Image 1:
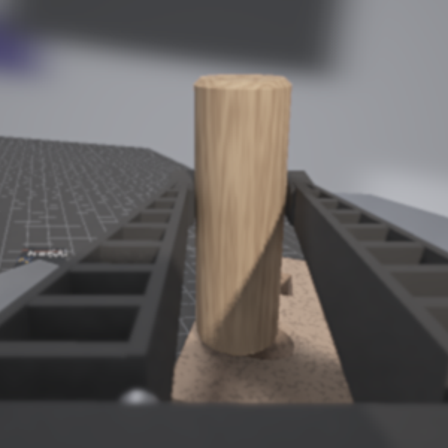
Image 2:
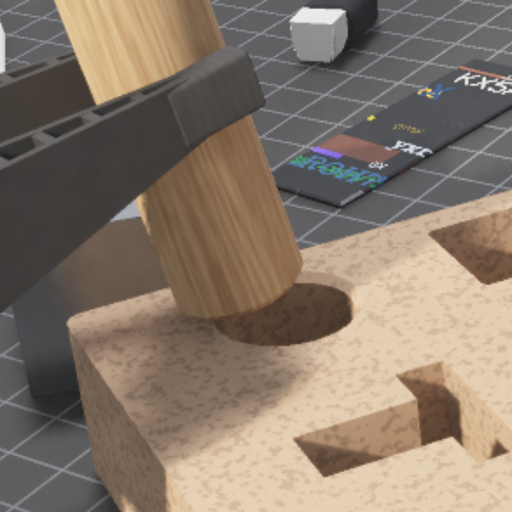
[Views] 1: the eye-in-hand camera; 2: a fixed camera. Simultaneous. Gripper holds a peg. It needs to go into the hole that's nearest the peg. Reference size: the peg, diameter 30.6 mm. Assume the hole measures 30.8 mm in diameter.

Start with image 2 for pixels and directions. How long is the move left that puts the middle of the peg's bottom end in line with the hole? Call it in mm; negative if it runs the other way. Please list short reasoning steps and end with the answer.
Tip at [242, 288], hole at [287, 307]
Gap along the axis ≈ 4.1 mm
Pushed straight in, it lands at [244, 303]
Its miss has a component of 42.3 px left
Scale that way ≈ 4.37 px/mm
Offset = 42.3 / 4.37 = 9.7 mm
So: -9.7
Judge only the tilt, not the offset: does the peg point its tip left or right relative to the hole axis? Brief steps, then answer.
Tip at [242, 288]
50 mm back along its center line: [168, 93]
If it were straight, that would be at [213, 85]
The difference has a component of 46.5 px left
At about 4.62 px/mm, that's 46.5 / 4.62 = 10.1 mm
Its tail end leans asin(10.1 / 50) = 12° that way, so its tip points right
So: Right
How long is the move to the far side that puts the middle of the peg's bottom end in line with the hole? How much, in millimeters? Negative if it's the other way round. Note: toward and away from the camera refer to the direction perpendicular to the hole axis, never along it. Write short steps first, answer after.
Image 2: tip at [242, 288], hole at [287, 307]
Image 1: tip at [236, 330], hole at [255, 333]
Let g be the gap along the axis, d the offset away from image 2's camera, and s the offset to the right in image 2
s ≈ -9.7 mm
In image 2 it looks 5.7 mm out along the axis: 0.88 g + 0.48 d + 0.01 s = 5.7
In image 1 it looks -7.1 mm across the axis (right is positive): -0.96 d + 0.29 s = -7.1
Solving: g = 4.2 mm, d = 4.5 mm
So: -4.5
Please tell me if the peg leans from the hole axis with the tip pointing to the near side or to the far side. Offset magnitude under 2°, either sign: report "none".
none
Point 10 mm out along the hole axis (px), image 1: [259, 309]
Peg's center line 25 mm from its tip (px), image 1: [238, 270]
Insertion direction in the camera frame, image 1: [-0.12, 0.99, 0.11]
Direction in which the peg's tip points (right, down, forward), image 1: [0.00, 0.96, 0.28]
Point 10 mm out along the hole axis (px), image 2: [282, 269]
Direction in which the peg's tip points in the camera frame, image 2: [0.30, 0.81, 0.51]
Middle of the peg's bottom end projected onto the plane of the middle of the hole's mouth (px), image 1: [235, 340]
